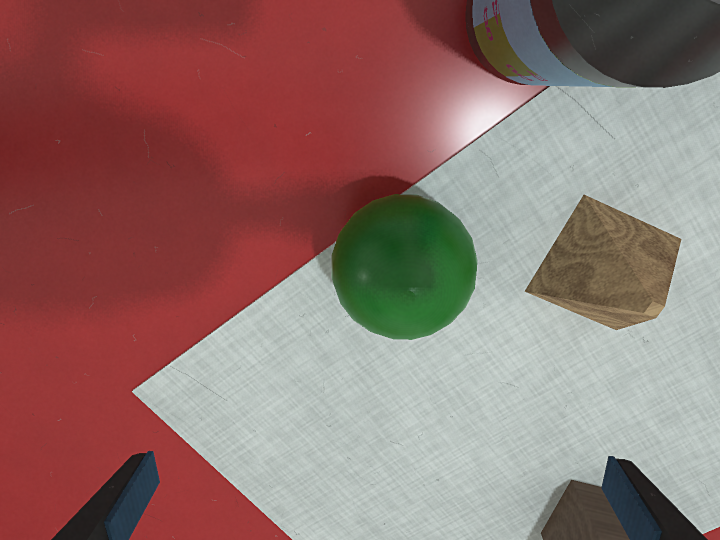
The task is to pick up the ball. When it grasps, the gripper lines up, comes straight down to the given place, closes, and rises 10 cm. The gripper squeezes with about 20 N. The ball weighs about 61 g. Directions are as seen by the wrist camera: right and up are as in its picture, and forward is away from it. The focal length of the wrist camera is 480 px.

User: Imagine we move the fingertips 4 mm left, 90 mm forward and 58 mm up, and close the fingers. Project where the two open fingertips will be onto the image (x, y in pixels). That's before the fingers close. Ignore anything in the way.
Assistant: (248, 215) and (470, 213)

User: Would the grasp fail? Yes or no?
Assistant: Yes
